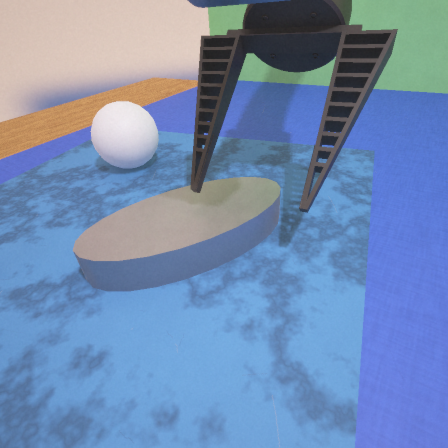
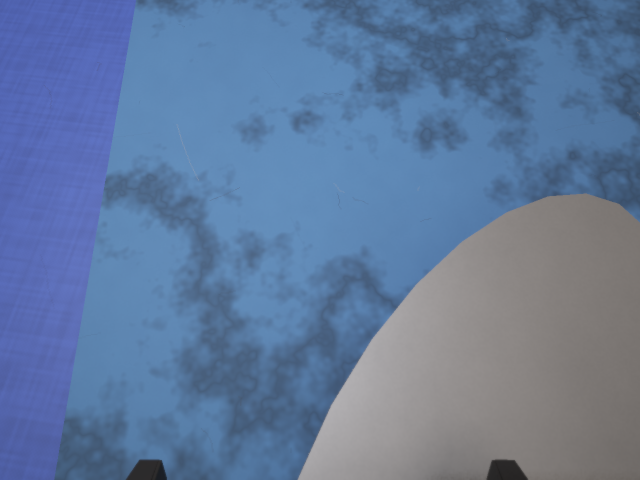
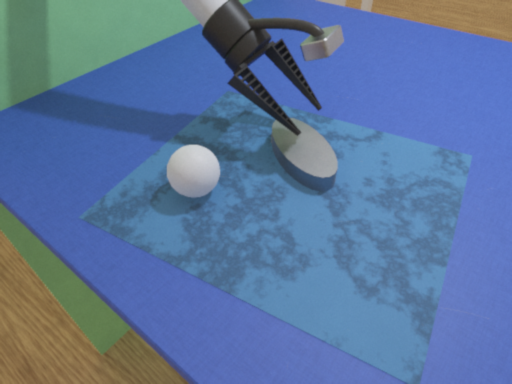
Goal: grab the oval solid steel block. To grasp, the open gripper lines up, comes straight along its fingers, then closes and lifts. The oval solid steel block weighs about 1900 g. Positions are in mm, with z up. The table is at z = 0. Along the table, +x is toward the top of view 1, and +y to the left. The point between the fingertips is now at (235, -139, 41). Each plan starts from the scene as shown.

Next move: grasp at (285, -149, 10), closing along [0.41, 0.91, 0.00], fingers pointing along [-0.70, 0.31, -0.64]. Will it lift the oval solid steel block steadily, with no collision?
No

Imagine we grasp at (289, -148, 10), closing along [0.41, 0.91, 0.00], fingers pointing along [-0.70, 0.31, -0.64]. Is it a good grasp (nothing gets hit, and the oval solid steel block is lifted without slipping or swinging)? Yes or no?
No
